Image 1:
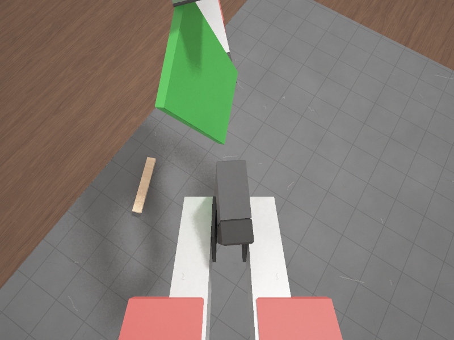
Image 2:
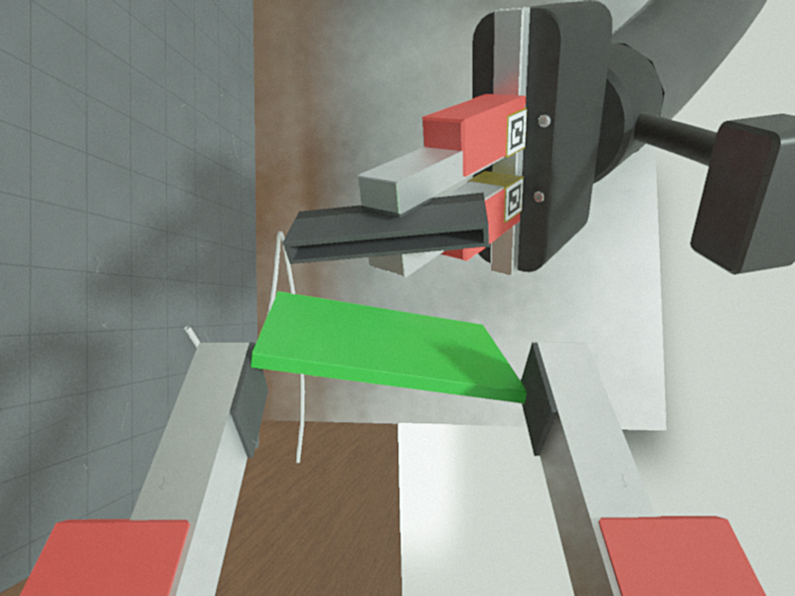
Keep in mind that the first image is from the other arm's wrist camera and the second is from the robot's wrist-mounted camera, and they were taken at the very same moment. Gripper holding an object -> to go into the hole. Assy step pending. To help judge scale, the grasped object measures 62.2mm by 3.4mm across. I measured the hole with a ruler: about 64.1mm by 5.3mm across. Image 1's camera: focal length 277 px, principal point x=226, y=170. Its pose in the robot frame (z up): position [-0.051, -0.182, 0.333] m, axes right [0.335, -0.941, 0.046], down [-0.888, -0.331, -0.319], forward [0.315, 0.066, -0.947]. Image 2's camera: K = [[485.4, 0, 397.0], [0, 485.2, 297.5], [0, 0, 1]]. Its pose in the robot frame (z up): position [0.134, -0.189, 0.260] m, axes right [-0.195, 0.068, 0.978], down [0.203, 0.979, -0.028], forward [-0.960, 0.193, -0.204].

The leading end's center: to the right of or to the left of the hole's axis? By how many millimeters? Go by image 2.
3.2 mm right
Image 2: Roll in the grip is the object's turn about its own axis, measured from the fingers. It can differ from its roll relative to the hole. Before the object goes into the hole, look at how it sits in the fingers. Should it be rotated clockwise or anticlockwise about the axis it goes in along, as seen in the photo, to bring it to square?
It should be rotated anticlockwise.
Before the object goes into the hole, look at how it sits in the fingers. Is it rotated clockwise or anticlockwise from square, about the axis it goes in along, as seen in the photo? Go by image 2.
It's rotated clockwise from square.
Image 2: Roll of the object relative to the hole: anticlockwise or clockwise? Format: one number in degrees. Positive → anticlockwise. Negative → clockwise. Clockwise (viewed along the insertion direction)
-20
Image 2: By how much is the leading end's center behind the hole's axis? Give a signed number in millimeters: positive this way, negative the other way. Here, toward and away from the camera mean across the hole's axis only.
9.3
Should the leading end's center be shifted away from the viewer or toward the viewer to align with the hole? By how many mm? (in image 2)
9.3 mm toward
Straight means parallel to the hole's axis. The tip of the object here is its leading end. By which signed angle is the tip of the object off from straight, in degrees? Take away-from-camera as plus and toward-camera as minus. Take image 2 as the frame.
+18°
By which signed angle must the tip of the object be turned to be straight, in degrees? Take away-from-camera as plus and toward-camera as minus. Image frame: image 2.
-18°
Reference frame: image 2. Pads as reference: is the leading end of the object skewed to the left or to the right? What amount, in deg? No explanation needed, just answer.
5° left
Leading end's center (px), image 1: x=198, y=130
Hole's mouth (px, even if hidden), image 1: x=225, y=183
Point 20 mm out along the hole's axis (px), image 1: x=221, y=137
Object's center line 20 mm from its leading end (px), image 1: x=206, y=85
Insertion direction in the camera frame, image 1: [0.08, 0.97, -0.24]
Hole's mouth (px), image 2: x=384, y=245
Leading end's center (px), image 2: x=382, y=313
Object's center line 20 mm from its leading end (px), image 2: x=388, y=341
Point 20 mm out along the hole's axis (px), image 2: x=377, y=279
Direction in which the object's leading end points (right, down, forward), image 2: [-0.10, -0.34, 0.94]
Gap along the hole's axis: 23.8 mm
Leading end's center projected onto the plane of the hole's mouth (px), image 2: x=389, y=270
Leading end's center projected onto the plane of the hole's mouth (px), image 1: x=201, y=184
